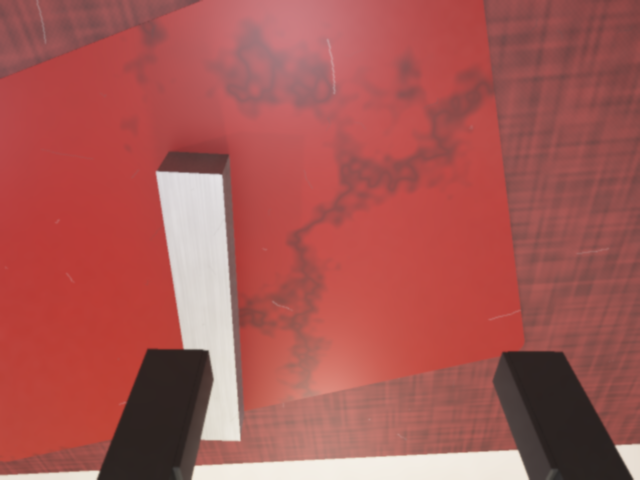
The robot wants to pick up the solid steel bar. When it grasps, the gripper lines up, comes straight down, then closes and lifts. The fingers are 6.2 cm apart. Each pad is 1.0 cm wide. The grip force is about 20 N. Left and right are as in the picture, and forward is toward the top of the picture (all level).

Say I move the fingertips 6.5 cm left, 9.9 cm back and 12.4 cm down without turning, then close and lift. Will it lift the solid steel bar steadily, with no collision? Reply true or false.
true

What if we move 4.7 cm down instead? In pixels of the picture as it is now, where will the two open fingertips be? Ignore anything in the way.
(240, 240) and (447, 242)

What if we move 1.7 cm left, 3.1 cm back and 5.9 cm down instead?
(205, 293) and (378, 294)

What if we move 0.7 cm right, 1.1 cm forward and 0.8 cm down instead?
(244, 302) and (529, 304)
